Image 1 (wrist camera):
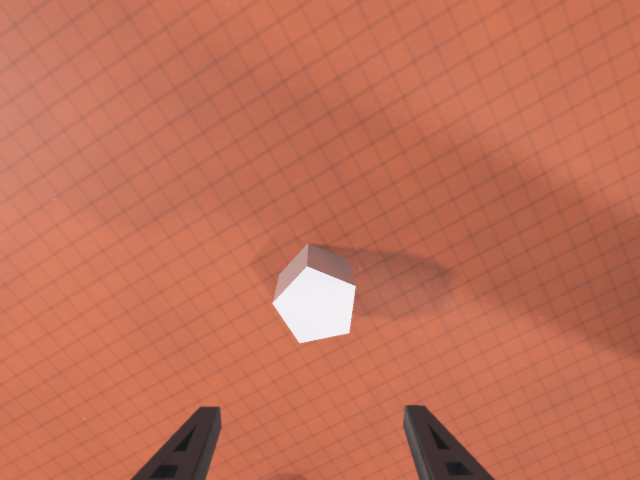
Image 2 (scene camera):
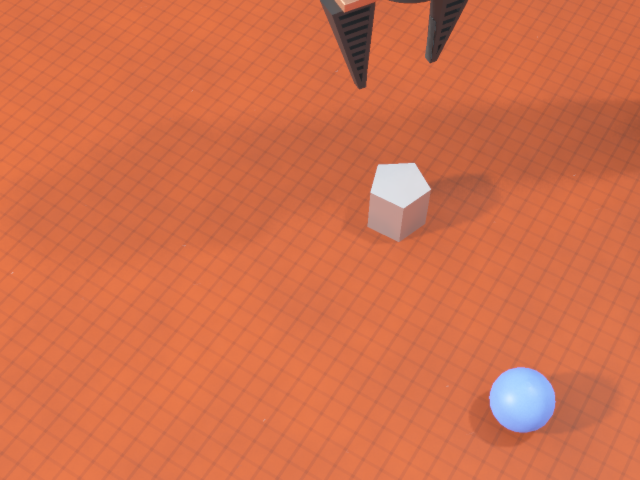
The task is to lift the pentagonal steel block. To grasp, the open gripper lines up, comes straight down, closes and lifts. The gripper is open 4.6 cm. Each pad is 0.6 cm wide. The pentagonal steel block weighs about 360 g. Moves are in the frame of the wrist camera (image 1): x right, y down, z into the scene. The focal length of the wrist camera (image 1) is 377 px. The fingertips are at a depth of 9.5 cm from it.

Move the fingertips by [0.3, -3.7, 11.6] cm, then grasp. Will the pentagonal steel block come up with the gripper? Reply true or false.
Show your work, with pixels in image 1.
Open fingertips: [280, 252] and [362, 252]
Their height above the table: 1.0 cm
Way in: clear.
The fingers overlap it by 2.9 cm from their tips.
They meet a corner or a slope.
That's too steep for friction to hold.
Answer: false

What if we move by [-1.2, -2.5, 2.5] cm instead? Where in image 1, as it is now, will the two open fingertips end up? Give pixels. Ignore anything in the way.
[204, 299] and [349, 299]

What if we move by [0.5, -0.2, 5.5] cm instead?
[270, 345] and [385, 345]

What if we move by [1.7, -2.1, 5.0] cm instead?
[300, 299] and [419, 299]

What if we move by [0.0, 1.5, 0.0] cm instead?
[221, 478] and [403, 476]

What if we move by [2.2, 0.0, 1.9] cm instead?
[311, 386] and [462, 385]

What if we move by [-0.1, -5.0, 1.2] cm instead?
[229, 219] and [391, 220]

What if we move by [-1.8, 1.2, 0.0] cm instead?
[151, 462] and [334, 461]

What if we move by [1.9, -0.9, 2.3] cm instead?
[301, 354] and [448, 353]
